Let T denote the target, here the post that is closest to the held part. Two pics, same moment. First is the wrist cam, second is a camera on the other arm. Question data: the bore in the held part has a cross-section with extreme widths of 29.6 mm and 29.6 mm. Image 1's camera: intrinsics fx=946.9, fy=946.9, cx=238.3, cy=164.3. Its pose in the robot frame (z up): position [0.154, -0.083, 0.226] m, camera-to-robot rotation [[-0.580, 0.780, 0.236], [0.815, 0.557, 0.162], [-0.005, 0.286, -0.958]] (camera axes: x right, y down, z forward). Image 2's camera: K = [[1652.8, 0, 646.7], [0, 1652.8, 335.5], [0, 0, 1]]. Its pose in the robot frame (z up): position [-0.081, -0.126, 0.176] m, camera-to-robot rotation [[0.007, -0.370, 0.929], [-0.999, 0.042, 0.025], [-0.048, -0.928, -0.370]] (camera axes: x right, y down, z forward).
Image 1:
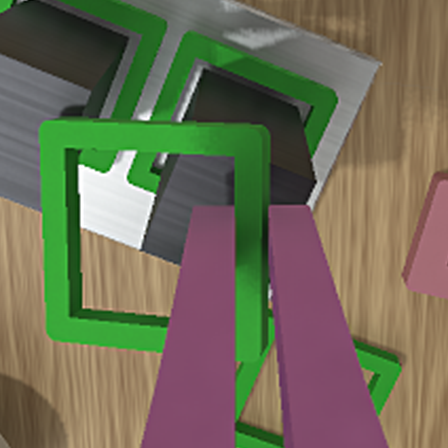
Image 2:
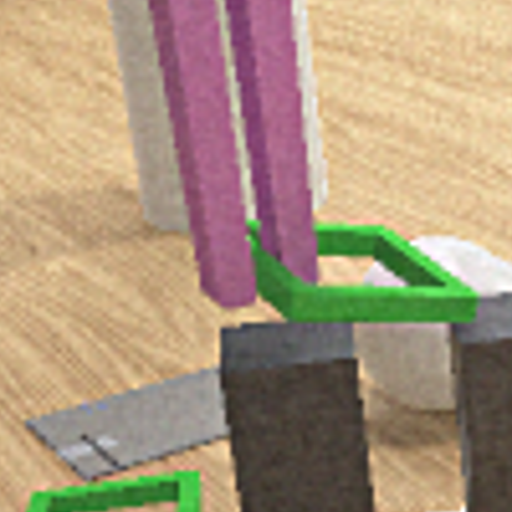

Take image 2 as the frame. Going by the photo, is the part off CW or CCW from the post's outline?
It's off 24° CCW.

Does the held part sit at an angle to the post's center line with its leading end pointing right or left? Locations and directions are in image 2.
left

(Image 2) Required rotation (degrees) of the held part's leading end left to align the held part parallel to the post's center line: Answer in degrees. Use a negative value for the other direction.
-17

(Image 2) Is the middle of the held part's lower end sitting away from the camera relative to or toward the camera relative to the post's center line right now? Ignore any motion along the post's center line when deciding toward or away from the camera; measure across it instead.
away
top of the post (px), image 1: (227, 216)
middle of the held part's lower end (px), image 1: (159, 232)
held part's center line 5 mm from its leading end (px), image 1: (149, 239)
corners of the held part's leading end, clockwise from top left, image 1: (53, 116), (270, 124), (268, 352), (60, 330)
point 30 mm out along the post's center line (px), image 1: (224, 284)
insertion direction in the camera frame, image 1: [0.00, -0.29, 0.96]
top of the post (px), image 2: (287, 340)
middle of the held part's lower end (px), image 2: (338, 283)
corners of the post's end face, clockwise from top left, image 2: (221, 326), (350, 310), (356, 356), (218, 373)
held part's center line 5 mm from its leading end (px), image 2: (343, 258)
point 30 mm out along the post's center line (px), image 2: (265, 185)
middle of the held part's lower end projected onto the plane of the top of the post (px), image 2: (343, 326)
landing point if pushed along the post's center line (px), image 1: (163, 215)
